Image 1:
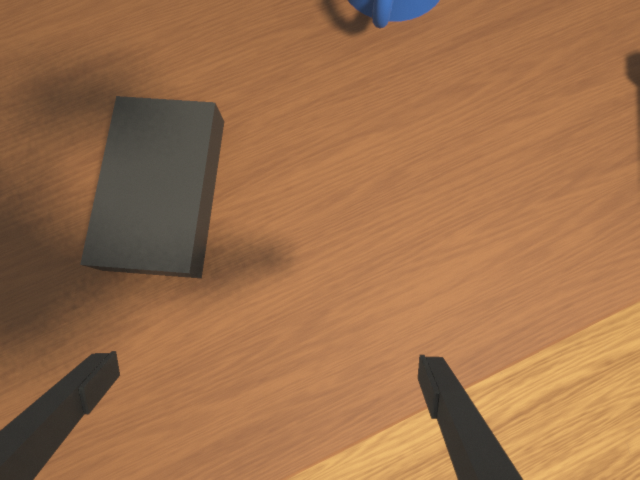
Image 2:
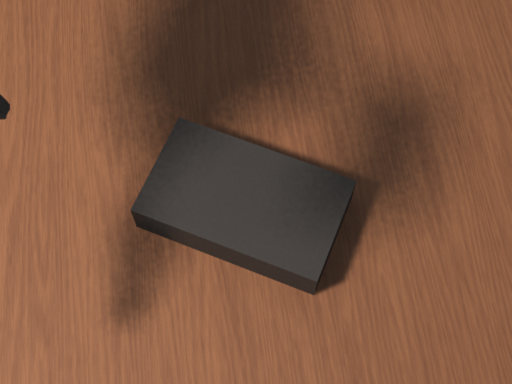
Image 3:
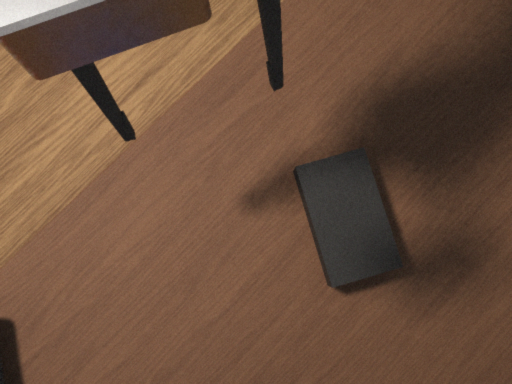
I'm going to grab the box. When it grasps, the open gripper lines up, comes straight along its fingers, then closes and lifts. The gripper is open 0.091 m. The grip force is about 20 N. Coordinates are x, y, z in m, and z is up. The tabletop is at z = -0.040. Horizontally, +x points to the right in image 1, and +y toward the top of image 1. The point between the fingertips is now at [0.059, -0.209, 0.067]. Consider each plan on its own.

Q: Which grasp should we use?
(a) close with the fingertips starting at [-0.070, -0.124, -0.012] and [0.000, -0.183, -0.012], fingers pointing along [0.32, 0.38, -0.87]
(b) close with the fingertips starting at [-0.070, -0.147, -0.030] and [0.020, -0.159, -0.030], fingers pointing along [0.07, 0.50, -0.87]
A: (b)

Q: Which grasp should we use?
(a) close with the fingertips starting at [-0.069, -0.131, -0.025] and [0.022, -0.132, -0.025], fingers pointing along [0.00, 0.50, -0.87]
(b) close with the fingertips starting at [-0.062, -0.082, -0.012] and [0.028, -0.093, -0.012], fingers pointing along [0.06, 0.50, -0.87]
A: (a)

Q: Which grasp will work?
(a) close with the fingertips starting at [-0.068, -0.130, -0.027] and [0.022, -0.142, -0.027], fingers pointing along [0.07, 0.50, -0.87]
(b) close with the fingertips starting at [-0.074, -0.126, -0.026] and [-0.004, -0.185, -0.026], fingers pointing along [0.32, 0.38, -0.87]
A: (a)

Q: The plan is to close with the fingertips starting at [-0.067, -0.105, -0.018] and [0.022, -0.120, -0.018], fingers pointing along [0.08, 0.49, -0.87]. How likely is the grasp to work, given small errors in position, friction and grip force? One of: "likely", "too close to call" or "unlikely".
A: too close to call

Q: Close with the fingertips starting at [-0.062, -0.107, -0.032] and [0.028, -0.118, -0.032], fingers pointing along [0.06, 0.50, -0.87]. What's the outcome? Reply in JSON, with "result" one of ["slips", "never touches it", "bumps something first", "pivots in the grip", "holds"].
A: {"result": "holds"}

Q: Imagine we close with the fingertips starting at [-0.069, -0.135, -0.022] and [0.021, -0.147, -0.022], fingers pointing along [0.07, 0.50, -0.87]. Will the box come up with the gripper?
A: Yes.

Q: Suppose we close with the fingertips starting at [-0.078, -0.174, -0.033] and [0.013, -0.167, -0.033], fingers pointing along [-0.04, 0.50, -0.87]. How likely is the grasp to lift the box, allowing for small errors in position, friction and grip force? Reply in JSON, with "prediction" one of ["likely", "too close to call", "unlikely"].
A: {"prediction": "unlikely"}

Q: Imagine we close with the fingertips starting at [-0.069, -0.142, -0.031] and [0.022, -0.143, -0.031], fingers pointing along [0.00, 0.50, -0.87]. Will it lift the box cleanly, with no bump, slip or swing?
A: Yes
